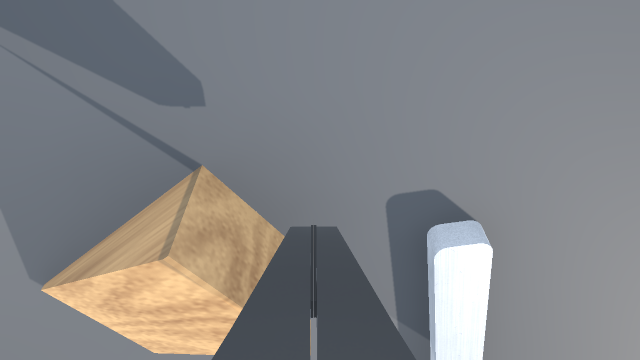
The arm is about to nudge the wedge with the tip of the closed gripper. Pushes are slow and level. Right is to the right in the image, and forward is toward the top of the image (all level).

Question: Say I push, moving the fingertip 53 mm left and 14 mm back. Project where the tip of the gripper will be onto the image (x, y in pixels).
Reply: [142, 269]

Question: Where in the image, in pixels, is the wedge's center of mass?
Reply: [190, 285]

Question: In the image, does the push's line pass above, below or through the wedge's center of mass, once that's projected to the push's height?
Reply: Above it

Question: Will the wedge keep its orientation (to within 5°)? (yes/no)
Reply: no

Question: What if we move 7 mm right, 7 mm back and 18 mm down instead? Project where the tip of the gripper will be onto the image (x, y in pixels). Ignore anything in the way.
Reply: [335, 212]
